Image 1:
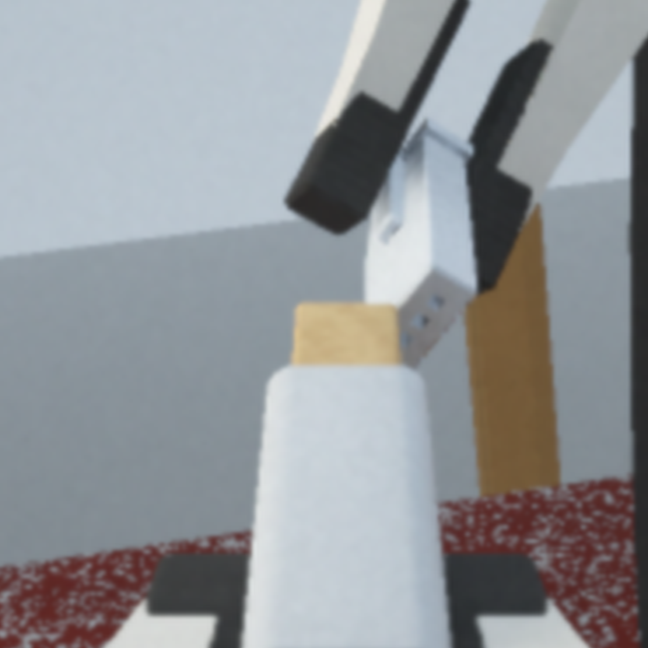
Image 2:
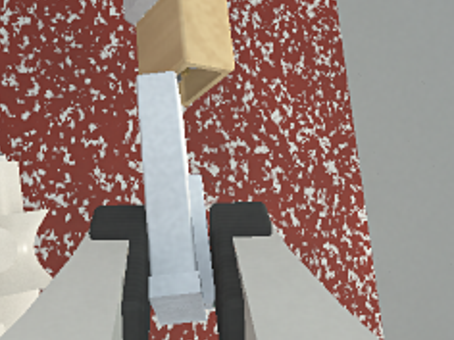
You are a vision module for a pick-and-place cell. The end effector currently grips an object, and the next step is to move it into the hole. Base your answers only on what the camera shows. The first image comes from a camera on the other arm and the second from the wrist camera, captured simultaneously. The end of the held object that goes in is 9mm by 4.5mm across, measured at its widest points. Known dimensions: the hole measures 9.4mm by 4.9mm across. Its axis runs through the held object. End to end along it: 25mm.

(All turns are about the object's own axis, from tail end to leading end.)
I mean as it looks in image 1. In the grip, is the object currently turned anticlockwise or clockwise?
Clockwise
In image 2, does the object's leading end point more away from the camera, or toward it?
Away
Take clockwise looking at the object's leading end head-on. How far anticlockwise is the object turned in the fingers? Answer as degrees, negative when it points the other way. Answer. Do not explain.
-4
